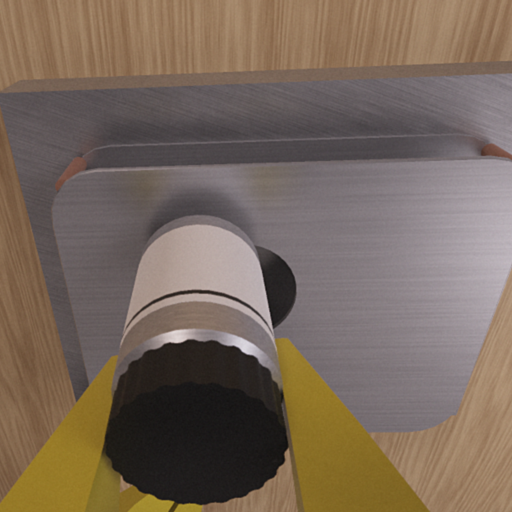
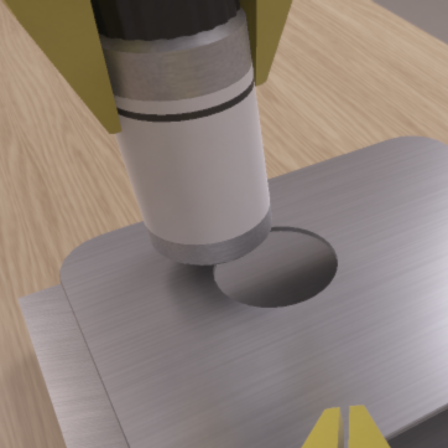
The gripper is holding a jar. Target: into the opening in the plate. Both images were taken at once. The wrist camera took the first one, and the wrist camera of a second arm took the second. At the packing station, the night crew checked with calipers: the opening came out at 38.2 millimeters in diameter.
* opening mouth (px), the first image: (240, 294)
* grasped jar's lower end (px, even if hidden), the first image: (199, 268)
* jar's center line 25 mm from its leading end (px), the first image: (198, 313)
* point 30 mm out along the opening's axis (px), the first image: (245, 350)
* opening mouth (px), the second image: (275, 264)
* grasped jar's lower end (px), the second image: (212, 231)
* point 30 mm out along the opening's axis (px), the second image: (263, 176)
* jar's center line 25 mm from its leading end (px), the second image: (195, 153)
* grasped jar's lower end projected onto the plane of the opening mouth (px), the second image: (217, 251)
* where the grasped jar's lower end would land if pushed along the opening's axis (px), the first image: (200, 255)
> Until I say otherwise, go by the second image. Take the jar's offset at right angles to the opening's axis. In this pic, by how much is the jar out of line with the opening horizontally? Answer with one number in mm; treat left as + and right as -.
+17 mm
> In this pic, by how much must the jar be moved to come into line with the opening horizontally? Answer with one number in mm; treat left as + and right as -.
-17 mm
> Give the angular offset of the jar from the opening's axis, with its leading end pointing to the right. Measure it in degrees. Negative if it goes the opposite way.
0
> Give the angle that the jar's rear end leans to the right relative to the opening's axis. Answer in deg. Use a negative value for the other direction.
0
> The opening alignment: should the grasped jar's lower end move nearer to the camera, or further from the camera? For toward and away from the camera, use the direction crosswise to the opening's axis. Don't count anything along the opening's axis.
nearer
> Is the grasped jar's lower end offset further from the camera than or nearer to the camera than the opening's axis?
further
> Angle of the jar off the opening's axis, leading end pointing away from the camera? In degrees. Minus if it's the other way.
-1
